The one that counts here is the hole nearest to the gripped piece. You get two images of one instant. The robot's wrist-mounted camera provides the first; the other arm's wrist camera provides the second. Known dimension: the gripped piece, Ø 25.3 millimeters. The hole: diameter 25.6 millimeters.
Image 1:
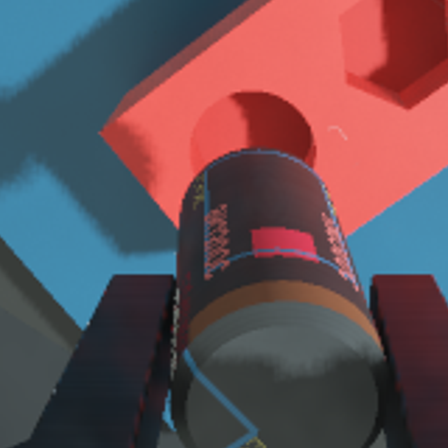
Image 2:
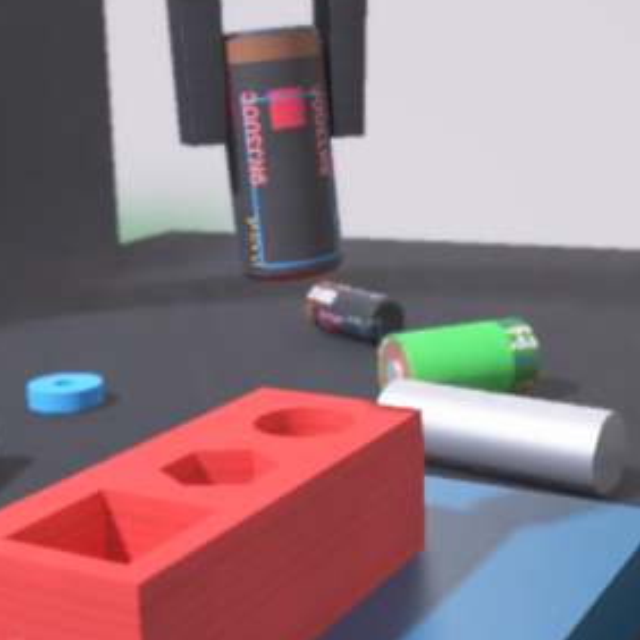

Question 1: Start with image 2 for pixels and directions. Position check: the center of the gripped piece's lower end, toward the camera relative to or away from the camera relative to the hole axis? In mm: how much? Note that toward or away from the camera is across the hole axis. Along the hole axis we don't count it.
0.1 mm toward

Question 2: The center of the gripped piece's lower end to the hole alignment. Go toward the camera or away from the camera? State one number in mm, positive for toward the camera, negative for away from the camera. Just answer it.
-0.1

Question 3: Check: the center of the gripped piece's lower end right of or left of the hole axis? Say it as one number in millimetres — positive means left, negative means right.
1.5

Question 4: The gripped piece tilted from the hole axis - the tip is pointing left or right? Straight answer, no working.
Right

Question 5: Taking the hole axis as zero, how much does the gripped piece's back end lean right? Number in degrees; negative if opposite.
-4.5
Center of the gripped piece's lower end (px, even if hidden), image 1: (256, 216)
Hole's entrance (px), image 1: (252, 152)
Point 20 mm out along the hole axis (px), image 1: (250, 182)
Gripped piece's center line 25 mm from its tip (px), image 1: (265, 282)
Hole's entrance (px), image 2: (304, 421)
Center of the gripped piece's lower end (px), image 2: (293, 272)
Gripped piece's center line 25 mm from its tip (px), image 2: (281, 169)
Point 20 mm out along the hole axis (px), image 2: (301, 342)
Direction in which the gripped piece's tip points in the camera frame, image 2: [0.11, 0.98, 0.18]
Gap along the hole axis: 37.5 mm
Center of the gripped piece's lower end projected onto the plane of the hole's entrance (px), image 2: (298, 421)
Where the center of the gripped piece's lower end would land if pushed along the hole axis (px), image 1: (259, 154)
